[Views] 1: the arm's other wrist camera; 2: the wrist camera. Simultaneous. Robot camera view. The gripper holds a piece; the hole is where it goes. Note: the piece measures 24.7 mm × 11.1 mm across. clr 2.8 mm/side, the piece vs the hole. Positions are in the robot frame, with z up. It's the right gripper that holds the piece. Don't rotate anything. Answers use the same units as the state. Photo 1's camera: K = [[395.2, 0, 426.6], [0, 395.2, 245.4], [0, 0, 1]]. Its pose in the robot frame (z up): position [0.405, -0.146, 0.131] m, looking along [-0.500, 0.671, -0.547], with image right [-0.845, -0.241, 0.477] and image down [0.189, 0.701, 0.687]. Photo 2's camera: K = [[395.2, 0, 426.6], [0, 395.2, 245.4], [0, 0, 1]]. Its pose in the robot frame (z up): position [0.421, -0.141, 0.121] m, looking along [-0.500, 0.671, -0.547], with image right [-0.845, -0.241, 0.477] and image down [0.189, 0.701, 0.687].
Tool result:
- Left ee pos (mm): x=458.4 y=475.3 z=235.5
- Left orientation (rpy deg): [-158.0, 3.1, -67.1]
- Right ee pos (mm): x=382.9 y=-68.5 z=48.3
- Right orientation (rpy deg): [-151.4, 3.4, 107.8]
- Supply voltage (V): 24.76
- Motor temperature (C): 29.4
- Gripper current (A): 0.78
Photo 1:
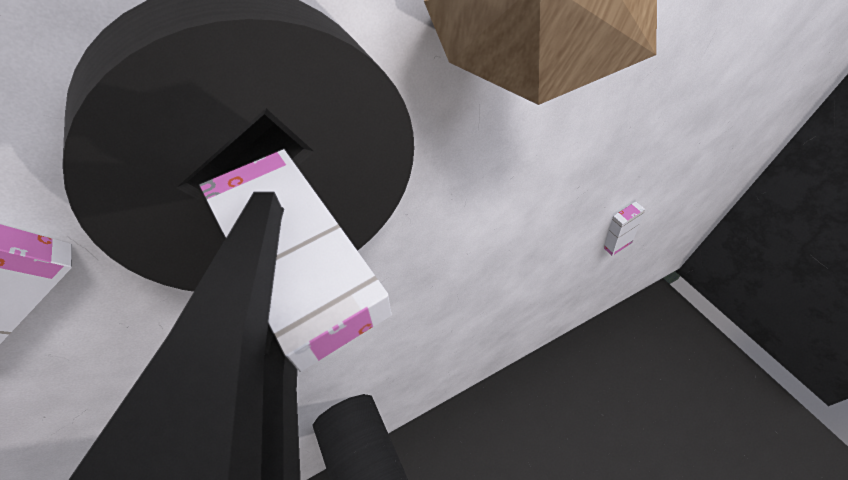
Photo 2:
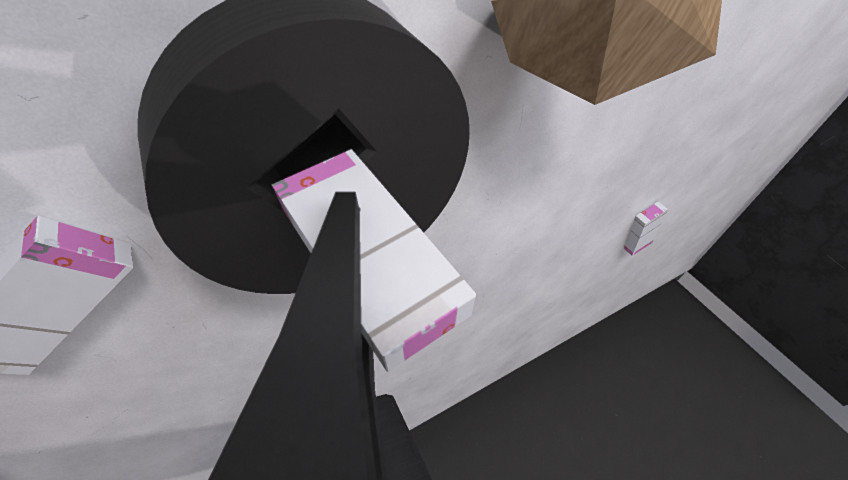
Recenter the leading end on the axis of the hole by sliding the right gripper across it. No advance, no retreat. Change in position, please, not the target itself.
x=-0.7 y=-1.3 z=0.0
